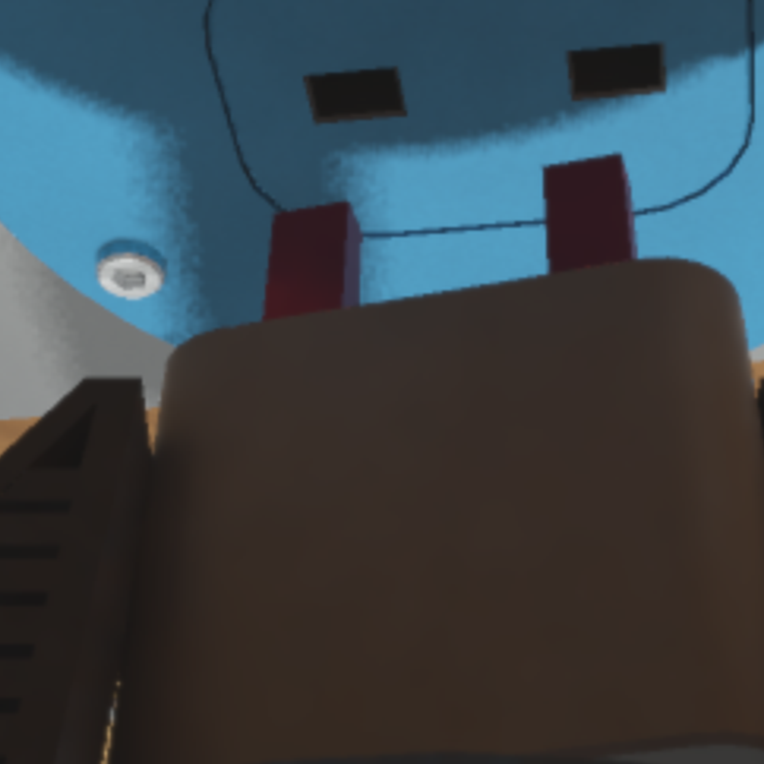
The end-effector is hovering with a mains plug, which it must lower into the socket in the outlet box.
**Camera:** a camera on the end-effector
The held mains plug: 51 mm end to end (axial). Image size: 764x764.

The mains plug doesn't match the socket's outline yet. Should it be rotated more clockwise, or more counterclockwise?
It should be rotated more clockwise.
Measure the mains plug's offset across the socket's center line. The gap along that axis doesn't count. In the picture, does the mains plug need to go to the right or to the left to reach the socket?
It needs to go to the right.
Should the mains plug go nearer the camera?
Yes
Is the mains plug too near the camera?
No
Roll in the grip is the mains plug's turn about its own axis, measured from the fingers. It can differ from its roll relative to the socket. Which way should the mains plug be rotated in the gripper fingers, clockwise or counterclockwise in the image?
Clockwise
